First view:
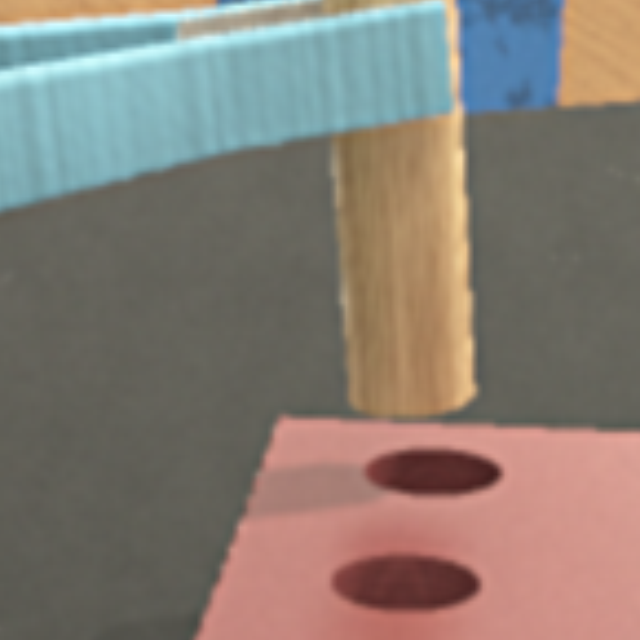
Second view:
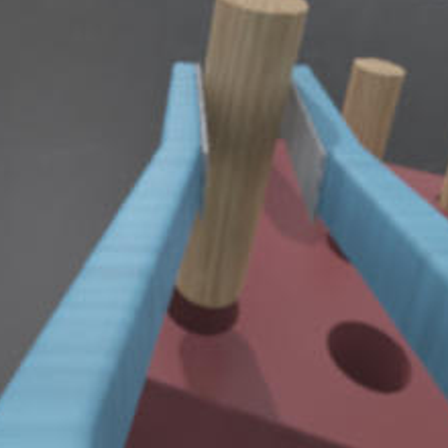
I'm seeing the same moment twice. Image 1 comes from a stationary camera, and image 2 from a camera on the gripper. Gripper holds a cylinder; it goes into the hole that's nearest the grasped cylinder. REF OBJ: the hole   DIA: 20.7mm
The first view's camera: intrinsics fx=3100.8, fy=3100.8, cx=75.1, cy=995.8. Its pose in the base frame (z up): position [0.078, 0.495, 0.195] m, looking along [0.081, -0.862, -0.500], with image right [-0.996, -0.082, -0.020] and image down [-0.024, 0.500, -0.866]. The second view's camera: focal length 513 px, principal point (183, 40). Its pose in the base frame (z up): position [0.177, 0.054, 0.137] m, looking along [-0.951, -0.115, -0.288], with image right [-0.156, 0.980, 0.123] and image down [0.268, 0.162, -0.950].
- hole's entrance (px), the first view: (432, 471)
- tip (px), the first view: (411, 395)
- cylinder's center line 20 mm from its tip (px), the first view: (403, 262)
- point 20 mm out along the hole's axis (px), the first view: (437, 341)
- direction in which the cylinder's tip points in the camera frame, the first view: [0.11, 0.86, 0.50]
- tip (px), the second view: (208, 276)
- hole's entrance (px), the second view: (201, 303)
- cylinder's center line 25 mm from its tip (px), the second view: (224, 197)
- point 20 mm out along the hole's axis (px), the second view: (212, 240)
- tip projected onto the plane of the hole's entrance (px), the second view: (202, 314)
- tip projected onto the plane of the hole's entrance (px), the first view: (408, 473)
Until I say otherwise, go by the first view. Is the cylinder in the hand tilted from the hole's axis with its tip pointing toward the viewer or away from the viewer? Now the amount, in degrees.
1 degree away
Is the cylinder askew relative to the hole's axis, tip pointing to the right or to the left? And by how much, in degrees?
5 degrees right
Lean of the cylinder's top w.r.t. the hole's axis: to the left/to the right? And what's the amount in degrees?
5 degrees left
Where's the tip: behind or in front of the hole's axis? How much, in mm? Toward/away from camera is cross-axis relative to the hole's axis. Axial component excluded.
0.8 mm in front
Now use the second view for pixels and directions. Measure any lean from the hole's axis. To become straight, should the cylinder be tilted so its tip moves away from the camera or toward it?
It should be tilted so its tip moves toward the camera.
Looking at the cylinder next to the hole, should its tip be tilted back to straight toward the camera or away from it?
Its tip should be tilted back toward the camera.
